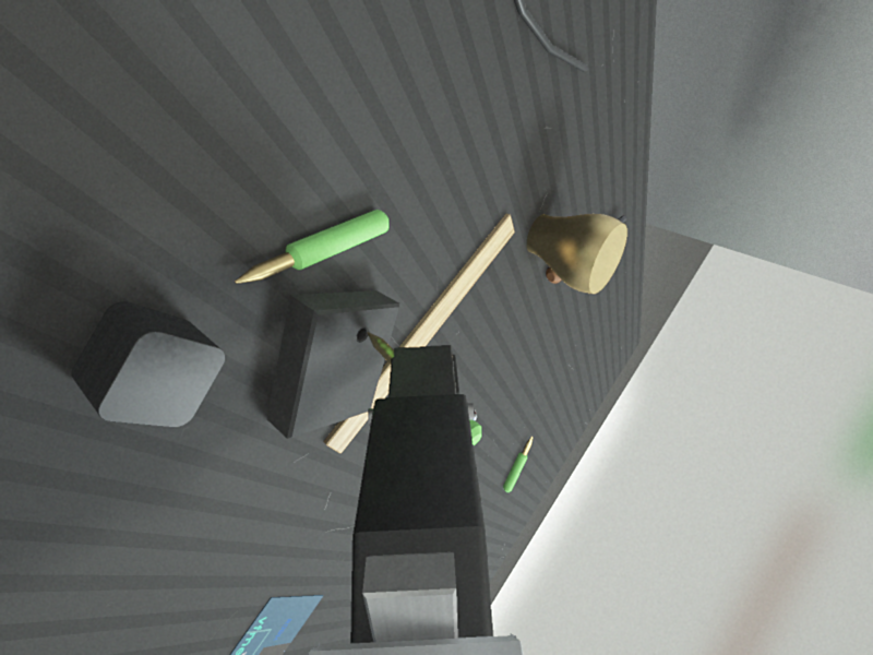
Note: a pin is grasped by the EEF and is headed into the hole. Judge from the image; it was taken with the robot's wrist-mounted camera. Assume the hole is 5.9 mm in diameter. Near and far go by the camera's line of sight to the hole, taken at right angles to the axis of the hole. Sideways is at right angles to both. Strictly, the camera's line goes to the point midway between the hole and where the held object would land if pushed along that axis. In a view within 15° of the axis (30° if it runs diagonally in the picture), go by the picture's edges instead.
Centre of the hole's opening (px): x=362, y=334
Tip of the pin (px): x=367, y=332
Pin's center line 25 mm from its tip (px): x=403, y=367
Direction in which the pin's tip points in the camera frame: [-0.64, -0.56, 0.53]
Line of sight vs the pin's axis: 52°
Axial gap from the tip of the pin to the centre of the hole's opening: 0.2 mm
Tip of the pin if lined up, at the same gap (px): x=362, y=335
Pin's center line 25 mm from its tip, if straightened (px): x=409, y=359
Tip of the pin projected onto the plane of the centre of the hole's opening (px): x=367, y=332
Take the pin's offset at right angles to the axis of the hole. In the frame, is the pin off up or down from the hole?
up
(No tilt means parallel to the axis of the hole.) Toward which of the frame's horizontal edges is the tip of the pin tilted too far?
Toward the top edge
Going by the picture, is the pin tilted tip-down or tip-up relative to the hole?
tip-up
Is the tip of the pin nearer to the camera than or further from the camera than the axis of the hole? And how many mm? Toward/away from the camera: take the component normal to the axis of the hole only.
1.8 mm further
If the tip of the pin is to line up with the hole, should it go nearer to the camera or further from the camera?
Nearer
